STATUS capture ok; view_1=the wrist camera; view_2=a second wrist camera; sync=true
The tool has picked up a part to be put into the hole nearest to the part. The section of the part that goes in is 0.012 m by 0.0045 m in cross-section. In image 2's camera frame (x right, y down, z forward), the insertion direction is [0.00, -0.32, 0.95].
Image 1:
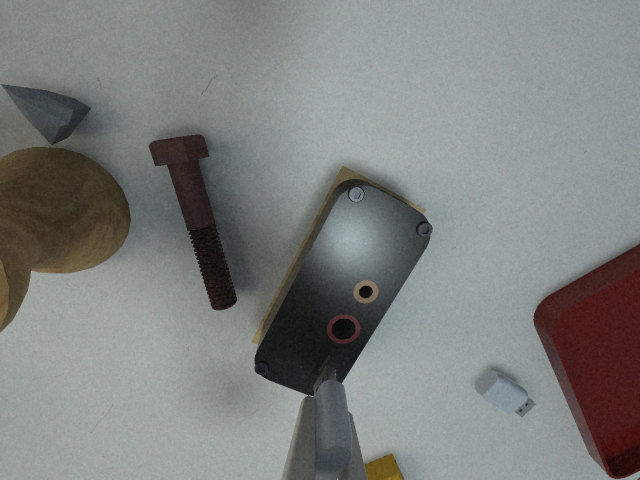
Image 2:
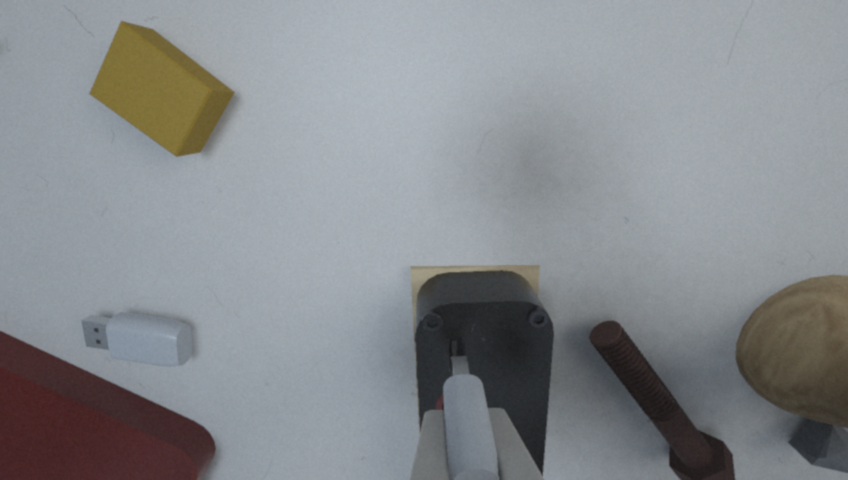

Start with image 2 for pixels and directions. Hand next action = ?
It's lined up and straight, so slide it straight in.
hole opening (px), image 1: (322, 364)
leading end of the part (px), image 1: (324, 376)
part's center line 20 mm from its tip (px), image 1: (327, 415)
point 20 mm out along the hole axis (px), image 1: (324, 398)
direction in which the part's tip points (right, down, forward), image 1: [-0.06, -0.27, 0.96]
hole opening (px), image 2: (457, 355)
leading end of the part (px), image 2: (459, 373)
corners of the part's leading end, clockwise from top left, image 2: (451, 356), (466, 355), (466, 389), (451, 389)
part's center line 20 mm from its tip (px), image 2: (466, 426)
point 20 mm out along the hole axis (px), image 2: (463, 400)
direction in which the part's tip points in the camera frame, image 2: [0.00, -0.33, 0.94]
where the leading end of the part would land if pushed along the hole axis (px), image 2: (456, 356)
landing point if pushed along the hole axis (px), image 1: (323, 363)
